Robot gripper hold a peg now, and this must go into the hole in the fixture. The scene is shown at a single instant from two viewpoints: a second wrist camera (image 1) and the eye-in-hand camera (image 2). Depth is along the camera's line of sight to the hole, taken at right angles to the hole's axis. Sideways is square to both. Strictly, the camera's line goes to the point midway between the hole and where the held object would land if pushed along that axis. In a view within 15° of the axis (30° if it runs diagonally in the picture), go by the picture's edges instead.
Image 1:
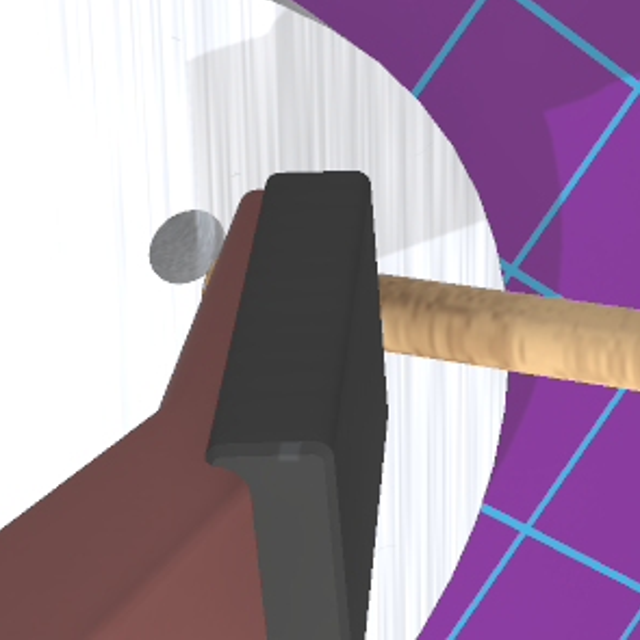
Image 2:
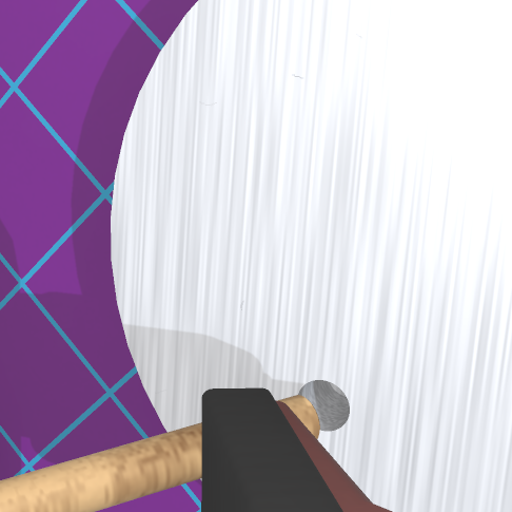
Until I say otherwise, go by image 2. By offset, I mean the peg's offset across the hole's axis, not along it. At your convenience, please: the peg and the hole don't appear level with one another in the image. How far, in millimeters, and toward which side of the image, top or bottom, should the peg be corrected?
Toward the bottom, 0.7 mm
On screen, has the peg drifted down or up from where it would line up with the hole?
Up
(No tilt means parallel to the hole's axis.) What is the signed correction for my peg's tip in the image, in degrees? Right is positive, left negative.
-34°
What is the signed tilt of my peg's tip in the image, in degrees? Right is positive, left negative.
34°
